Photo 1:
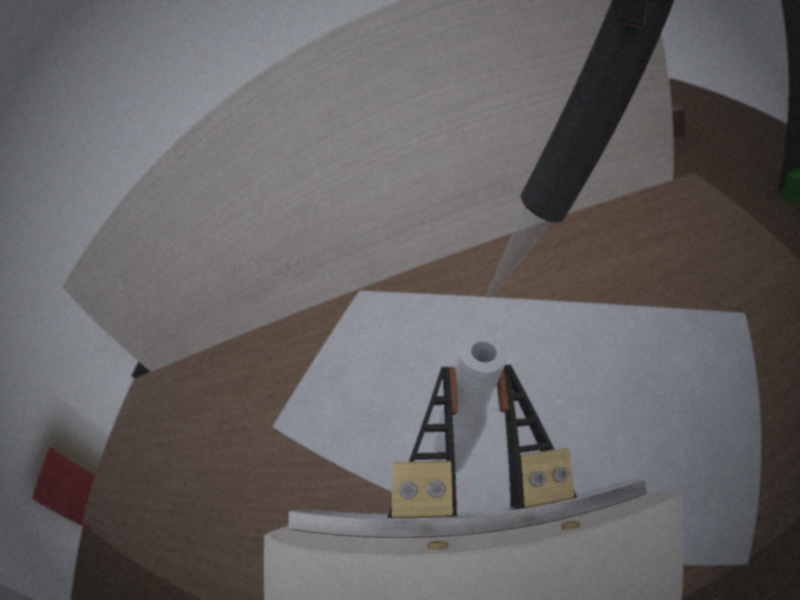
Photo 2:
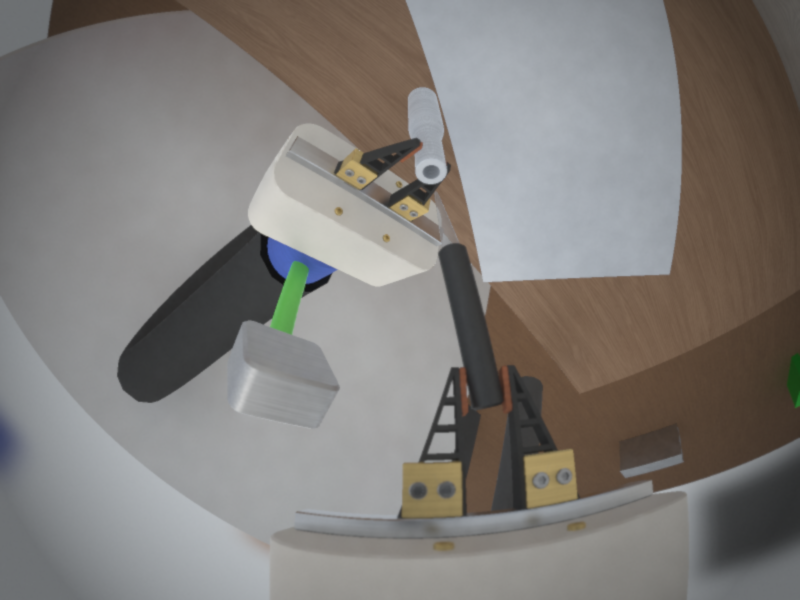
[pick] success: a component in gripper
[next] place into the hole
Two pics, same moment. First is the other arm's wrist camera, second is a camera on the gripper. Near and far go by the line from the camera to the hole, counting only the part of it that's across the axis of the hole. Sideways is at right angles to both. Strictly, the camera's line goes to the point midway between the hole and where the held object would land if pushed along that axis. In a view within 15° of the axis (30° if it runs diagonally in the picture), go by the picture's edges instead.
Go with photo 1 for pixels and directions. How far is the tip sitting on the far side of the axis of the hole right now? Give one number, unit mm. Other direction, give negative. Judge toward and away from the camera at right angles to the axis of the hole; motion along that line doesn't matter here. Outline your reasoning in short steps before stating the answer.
Photo 1: tip at (488, 295), hole at (484, 351)
Photo 2: tip at (435, 192), hole at (431, 172)
Let g be the gap along the axis, d the offset away from photo 1's camera, and s the offset to the right in photo 1
s ≈ -2.9 mm
In photo 1 it looks 14.6 mm out along the axis: 0.65 g + 0.76 d + 0.02 s = 14.6
In photo 2 it looks 0.9 mm across the axis (right is positive): 0.95 d + 0.32 s = 0.9
Solving: g = 20.3 mm, d = 1.9 mm
Answer: 1.9

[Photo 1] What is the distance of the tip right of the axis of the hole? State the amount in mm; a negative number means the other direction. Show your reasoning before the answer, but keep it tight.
Tip at (488, 295), hole at (484, 351)
Gap along the axis ≈ 20.3 mm
Pushed straight in, it lands at (476, 344)
Its miss has a component of 9.3 px left
Scale that way ≈ 3.21 px/mm
Offset = 9.3 / 3.21 = 2.9 mm
Answer: -2.9

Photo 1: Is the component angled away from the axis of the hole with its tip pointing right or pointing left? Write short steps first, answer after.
Tip at (488, 295)
50 mm back along its center line: (587, 122)
If it were straight, that would be at (521, 98)
The difference has a component of 70.3 px right
At about 5.07 px/mm, that's 70.3 / 5.07 = 13.9 mm
Its tail end leans asin(13.9 / 50) = 16° that way, so its tip points left
Answer: left

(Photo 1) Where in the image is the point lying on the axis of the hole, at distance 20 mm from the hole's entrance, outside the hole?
(497, 303)

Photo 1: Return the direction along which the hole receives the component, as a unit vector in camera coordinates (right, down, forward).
[0.01, 0.74, 0.67]

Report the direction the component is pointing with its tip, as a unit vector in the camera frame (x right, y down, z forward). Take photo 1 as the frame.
[-0.27, 0.68, 0.69]

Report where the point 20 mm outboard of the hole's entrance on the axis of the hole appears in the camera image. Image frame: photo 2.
(434, 198)

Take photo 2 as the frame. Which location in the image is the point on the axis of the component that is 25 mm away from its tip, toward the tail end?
(450, 243)

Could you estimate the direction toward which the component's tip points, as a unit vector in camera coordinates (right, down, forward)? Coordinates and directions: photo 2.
[-0.17, -0.93, 0.33]

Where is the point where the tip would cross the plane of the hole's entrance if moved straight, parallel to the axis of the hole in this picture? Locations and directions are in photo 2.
(432, 166)

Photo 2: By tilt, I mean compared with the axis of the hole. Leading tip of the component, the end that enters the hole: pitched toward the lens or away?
Toward the lens

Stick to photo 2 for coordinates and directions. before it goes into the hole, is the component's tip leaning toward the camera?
yes
